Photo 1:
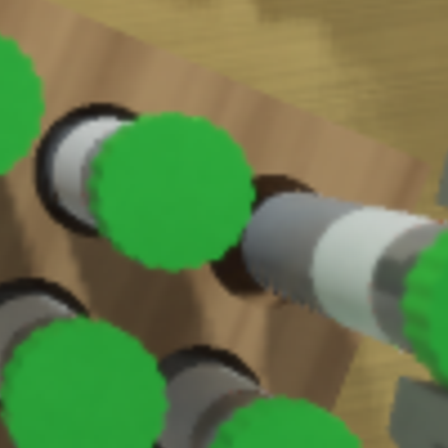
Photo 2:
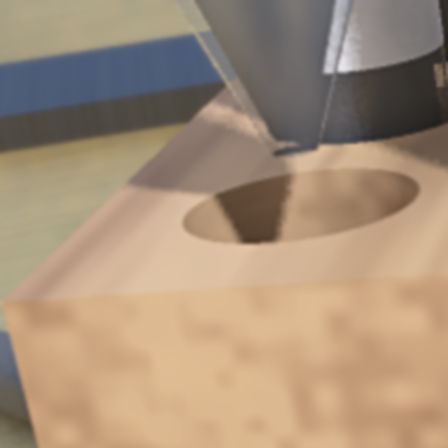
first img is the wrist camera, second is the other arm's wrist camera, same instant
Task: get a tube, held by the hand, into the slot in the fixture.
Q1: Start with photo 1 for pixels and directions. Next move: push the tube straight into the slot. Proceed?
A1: Yes. It's lined up and straight, so slide it straight in.
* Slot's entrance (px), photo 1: [271, 240]
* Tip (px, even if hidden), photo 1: [275, 238]
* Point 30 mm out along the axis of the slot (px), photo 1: [343, 263]
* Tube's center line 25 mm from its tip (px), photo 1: [335, 258]
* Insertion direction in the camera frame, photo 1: [-0.29, -0.01, 0.96]
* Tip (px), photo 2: [295, 151]
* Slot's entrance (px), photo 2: [301, 204]
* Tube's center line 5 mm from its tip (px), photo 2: [278, 55]
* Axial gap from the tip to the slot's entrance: 3.0 mm
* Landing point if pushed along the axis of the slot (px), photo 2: [305, 205]
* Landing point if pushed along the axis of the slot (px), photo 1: [269, 236]
